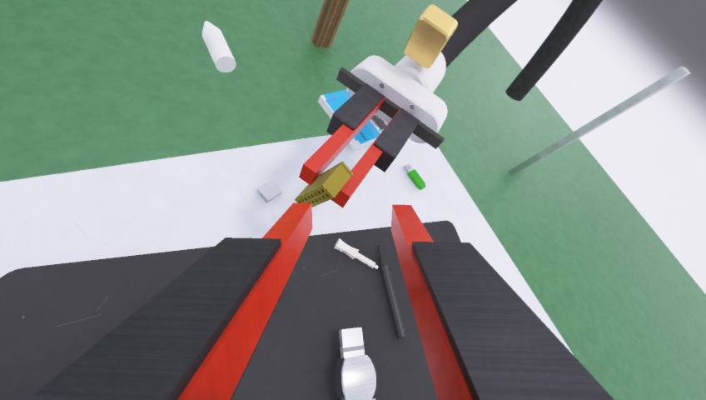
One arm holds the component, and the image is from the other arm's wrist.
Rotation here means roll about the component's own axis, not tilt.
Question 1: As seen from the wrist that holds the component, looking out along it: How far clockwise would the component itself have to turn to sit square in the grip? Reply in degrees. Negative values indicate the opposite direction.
22
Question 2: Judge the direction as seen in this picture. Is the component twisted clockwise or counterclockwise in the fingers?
Clockwise
